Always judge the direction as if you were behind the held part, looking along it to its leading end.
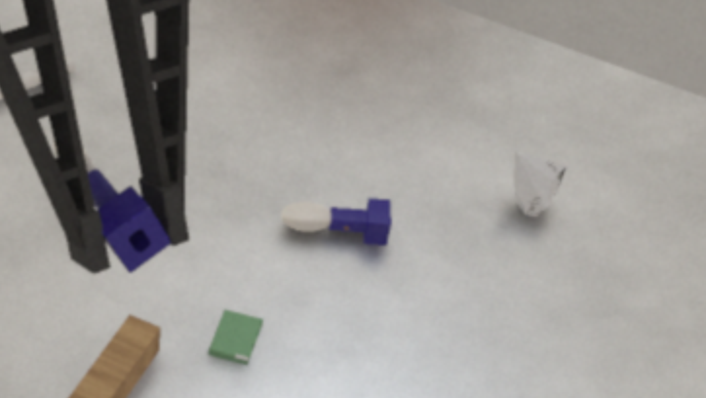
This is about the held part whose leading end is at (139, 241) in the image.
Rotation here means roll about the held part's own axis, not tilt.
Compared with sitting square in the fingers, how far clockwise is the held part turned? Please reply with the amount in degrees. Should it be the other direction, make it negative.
+23.7
